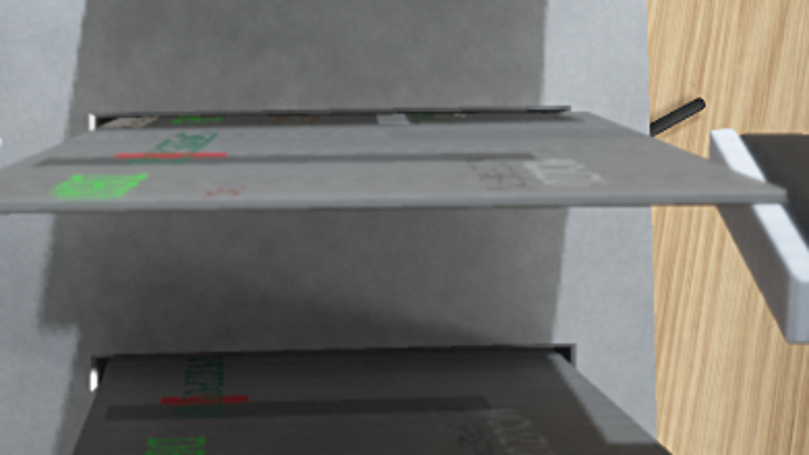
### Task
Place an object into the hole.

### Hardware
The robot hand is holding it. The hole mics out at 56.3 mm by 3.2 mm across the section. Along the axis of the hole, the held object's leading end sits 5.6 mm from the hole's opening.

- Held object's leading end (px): (354, 118)
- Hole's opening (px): (332, 126)
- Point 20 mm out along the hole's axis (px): (344, 134)
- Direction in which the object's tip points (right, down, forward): [0.02, 0.03, 1.00]
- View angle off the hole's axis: 4°
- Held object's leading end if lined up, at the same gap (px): (335, 128)
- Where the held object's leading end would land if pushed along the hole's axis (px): (350, 116)

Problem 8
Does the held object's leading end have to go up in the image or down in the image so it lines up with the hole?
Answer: Down

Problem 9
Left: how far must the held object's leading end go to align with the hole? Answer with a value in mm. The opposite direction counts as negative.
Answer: 2.1

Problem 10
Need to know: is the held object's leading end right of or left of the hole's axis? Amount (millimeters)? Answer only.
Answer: Right, 2.1 mm

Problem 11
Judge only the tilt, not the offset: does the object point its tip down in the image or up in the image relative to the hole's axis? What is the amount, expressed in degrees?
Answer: Up, 1°

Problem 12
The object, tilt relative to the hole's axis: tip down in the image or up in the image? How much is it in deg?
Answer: Up, 1°

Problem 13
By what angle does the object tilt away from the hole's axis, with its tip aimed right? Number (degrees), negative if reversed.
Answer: 4

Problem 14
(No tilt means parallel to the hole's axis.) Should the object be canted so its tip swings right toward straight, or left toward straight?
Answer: Left
